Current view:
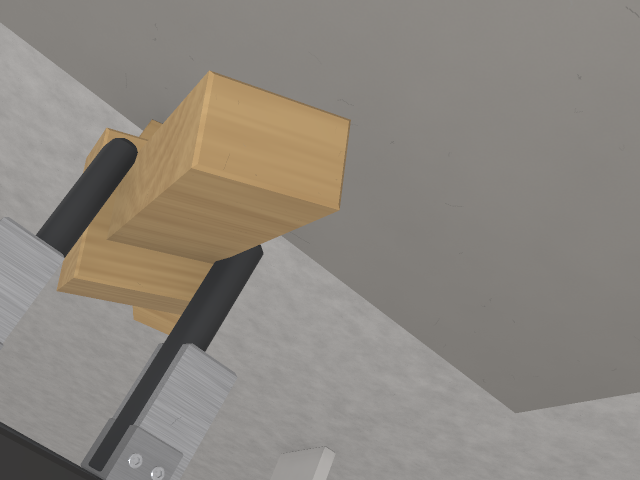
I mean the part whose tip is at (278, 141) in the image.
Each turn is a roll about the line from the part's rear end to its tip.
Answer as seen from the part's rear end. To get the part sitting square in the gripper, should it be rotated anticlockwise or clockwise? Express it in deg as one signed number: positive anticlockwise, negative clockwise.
+22.4
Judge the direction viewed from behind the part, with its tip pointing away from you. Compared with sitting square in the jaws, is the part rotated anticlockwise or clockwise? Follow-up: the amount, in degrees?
Clockwise, 22.4°
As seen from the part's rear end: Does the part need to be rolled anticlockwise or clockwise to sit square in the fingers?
Anticlockwise
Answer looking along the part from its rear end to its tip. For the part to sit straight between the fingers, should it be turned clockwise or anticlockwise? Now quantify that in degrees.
Anticlockwise, 22.4°
